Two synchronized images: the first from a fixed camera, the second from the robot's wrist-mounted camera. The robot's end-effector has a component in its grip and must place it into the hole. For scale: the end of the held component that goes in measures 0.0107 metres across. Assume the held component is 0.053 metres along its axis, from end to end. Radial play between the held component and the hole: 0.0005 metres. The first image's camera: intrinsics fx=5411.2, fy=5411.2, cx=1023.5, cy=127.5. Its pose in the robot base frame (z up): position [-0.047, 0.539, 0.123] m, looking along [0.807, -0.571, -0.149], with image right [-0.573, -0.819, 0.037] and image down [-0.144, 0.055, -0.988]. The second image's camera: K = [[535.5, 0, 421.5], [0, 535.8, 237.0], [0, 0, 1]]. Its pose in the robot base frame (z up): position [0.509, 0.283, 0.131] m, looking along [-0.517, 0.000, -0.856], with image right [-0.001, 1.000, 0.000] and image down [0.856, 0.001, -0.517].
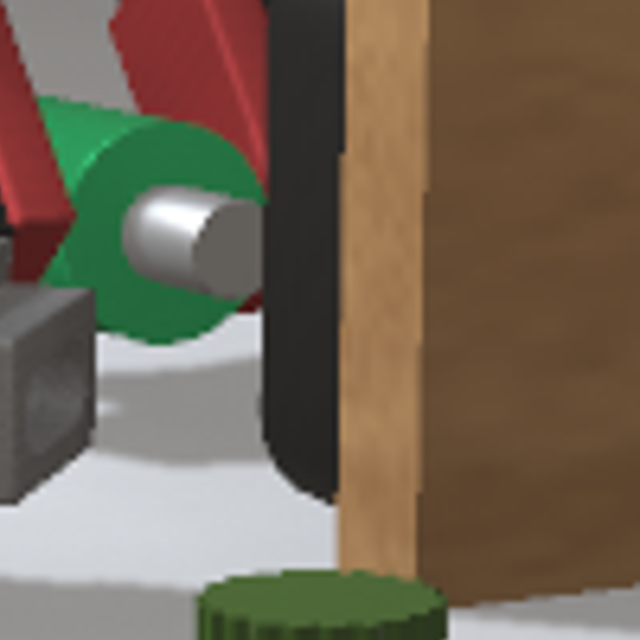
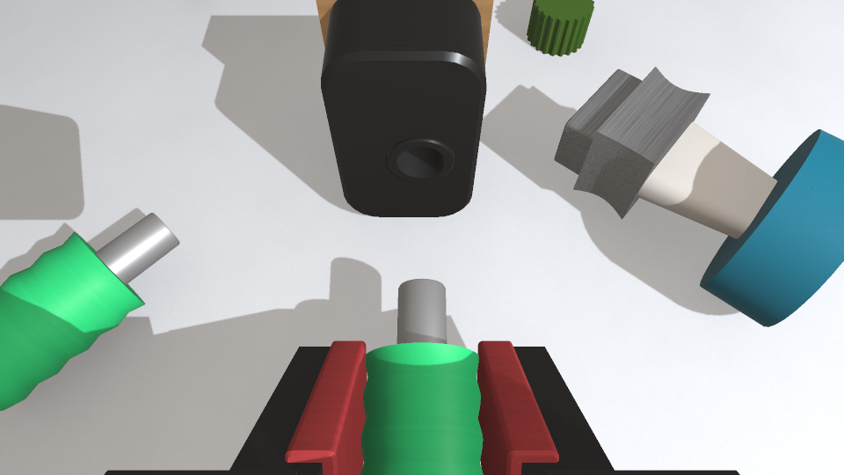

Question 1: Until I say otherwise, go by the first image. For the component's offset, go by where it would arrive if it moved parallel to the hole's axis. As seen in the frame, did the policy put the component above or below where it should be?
Below
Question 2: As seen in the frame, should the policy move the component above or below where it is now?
Above
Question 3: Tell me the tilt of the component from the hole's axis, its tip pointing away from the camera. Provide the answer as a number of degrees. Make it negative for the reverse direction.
-1
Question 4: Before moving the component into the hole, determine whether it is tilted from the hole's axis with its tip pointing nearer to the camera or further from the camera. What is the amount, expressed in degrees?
nearer, 1°
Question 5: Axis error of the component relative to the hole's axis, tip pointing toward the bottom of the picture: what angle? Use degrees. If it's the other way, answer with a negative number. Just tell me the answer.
-3
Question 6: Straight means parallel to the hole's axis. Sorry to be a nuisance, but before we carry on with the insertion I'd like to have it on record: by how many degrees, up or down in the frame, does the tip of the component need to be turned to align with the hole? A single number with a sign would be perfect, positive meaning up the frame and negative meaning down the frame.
-3°
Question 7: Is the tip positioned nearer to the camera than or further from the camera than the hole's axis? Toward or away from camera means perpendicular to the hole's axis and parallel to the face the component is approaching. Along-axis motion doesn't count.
further
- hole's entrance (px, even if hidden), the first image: (376, 229)
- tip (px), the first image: (236, 249)
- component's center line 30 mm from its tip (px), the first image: (111, 220)
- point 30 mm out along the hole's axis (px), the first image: (240, 183)
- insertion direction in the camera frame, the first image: [0.57, 0.14, -0.81]
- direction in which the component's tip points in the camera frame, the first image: [0.57, 0.09, -0.81]
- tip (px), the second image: (421, 287)
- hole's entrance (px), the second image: (421, 162)
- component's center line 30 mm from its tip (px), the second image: (421, 427)
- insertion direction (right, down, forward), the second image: [0.00, -0.86, 0.52]
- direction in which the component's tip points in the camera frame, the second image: [0.00, -0.88, 0.47]
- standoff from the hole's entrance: 30.1 mm
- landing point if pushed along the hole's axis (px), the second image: (422, 180)
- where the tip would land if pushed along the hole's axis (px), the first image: (372, 298)
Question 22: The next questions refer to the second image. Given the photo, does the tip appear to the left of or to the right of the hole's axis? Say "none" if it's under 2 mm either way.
none
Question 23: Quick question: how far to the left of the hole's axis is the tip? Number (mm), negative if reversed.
-0.2
